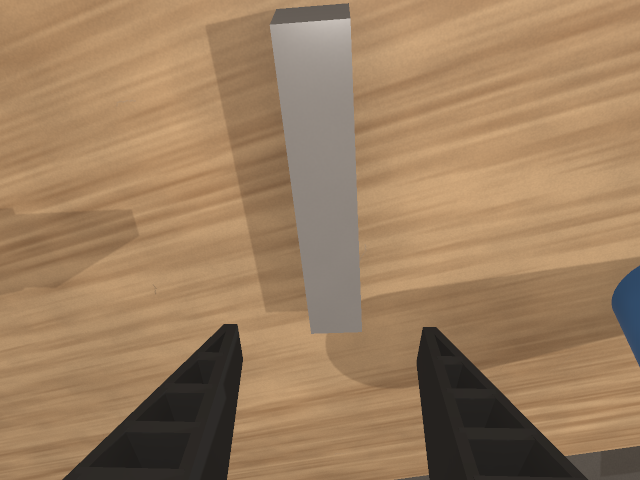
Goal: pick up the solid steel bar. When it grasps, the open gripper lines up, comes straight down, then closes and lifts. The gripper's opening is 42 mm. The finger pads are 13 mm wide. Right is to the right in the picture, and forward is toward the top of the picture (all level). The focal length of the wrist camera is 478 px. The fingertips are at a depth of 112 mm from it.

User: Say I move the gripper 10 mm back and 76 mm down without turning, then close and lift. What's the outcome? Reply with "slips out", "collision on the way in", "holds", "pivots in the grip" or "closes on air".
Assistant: holds

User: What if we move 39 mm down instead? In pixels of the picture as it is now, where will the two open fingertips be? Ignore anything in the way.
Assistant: (260, 240) and (401, 242)

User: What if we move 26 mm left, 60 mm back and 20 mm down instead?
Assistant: (192, 410) and (314, 412)
